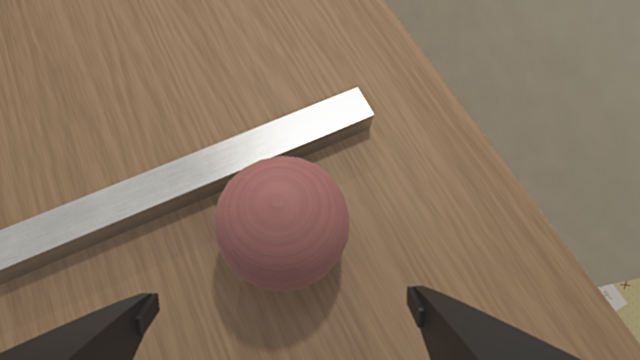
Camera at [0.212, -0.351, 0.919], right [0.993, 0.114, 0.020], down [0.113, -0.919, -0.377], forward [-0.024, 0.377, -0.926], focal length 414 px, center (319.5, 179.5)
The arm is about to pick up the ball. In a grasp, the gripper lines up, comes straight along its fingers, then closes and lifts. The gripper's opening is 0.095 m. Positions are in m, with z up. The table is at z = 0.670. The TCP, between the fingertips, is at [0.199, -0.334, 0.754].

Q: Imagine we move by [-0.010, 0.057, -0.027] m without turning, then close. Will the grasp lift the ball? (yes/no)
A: no

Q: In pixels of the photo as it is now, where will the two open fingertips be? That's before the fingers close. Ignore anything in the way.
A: [188, 185] and [379, 181]

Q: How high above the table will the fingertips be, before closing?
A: 0.057 m

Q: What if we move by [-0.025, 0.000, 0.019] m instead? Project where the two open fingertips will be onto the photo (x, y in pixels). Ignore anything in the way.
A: [67, 286] and [344, 279]

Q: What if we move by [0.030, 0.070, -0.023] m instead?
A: [270, 167] and [460, 163]
